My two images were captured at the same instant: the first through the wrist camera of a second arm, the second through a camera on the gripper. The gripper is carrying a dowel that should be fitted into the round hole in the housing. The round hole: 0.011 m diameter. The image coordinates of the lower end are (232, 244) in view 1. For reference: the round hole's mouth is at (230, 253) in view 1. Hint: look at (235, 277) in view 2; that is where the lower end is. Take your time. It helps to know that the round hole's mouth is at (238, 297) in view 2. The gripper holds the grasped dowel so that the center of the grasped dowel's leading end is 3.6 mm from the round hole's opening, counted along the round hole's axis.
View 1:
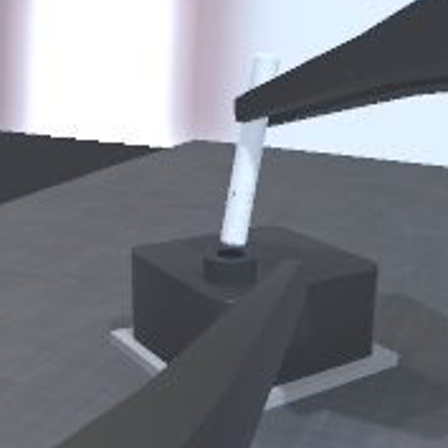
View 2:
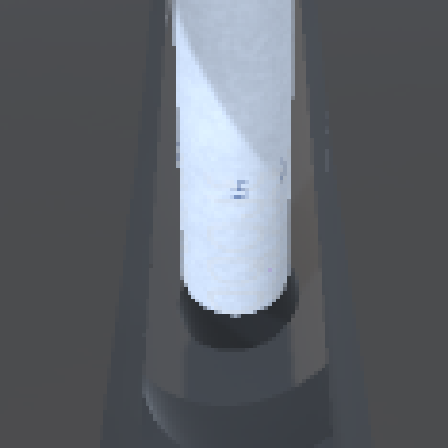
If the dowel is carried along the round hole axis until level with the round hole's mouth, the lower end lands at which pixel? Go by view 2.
(243, 302)
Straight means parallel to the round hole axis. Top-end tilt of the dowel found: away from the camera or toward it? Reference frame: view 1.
The top end is tilted 8° away from the camera.
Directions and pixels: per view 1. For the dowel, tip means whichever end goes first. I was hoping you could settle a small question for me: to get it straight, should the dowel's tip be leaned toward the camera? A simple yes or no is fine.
No
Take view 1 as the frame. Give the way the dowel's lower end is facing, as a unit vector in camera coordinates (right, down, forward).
[-0.19, 0.98, 0.07]
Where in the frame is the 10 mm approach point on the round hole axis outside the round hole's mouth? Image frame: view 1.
(231, 227)
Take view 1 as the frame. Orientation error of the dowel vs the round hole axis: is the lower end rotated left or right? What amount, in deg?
Left, 8°
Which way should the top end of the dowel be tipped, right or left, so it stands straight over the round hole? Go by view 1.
It should be tipped left.
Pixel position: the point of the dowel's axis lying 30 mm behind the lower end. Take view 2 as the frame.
(233, 44)
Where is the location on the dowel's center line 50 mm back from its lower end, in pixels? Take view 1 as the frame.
(257, 108)
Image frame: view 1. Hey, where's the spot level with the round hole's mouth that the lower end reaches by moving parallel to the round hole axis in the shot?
(232, 253)
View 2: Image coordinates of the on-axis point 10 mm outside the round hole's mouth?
(216, 227)
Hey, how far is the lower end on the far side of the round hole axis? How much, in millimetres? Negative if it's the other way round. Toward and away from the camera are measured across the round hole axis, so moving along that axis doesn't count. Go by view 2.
-0.6
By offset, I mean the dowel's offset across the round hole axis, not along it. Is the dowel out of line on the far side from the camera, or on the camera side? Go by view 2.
On the camera side, 0.6 mm.
